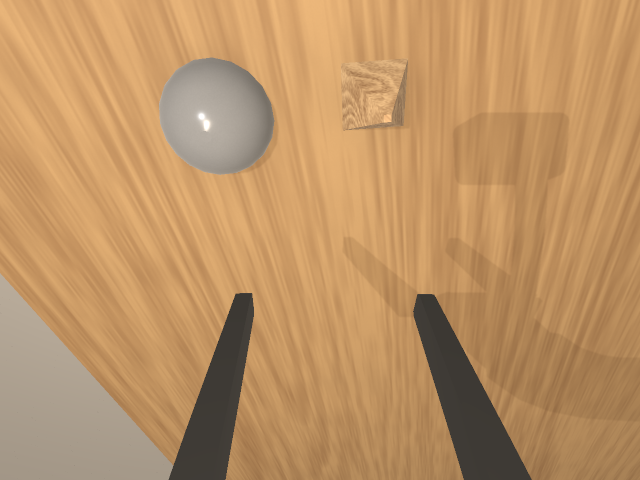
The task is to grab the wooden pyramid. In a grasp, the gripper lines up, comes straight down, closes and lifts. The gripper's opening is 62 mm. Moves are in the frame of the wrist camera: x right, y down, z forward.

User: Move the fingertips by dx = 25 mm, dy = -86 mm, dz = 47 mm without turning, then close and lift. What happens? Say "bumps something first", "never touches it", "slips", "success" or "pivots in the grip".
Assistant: success

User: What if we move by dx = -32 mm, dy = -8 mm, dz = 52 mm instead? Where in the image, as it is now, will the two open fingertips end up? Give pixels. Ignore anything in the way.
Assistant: (210, 270) and (328, 271)

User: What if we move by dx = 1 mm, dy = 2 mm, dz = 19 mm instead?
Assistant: (262, 299) and (405, 299)

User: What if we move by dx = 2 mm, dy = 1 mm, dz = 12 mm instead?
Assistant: (264, 300) and (412, 301)

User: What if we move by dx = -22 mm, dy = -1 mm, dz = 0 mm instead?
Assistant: (195, 298) and (358, 299)

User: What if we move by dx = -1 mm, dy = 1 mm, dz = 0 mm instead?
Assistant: (250, 305) and (412, 305)

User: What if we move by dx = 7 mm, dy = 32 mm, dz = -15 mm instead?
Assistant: (264, 405) and (446, 403)

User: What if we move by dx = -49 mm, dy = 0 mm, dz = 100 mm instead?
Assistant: (208, 275) and (301, 276)
